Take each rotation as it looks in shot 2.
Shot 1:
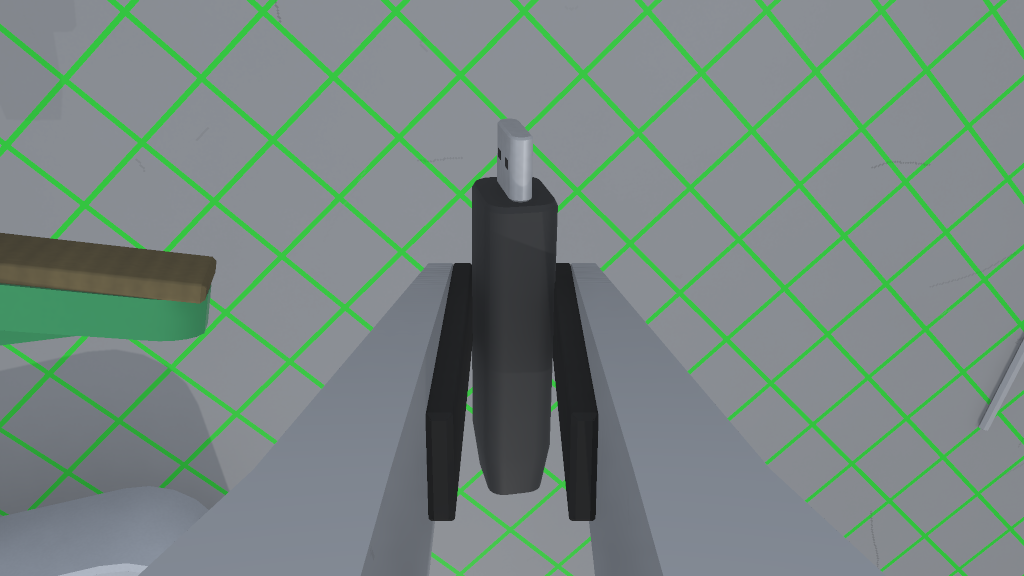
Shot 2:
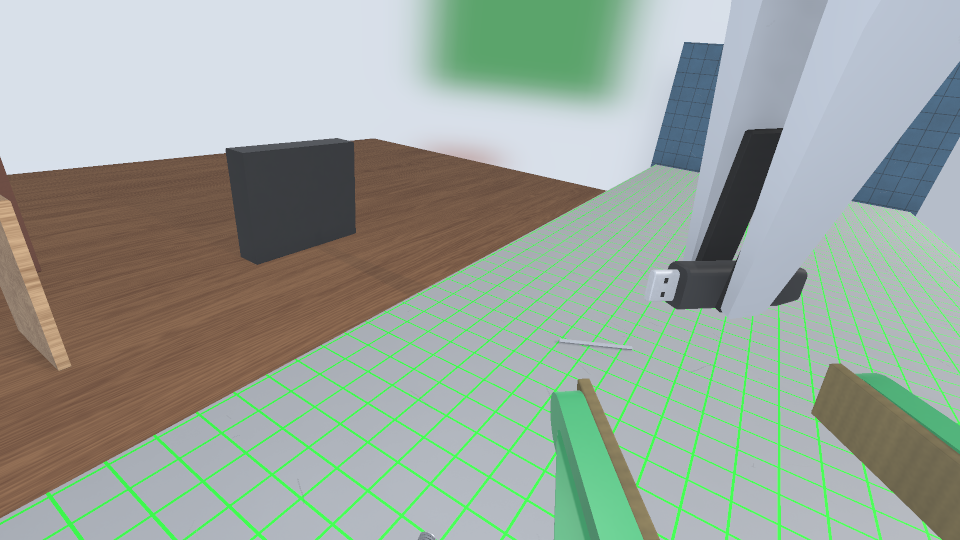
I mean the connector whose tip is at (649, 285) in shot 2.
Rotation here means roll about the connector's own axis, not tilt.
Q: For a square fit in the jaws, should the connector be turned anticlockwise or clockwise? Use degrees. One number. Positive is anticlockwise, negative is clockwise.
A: -13
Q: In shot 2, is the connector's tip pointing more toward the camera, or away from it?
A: Toward
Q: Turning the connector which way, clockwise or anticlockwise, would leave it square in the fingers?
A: Clockwise
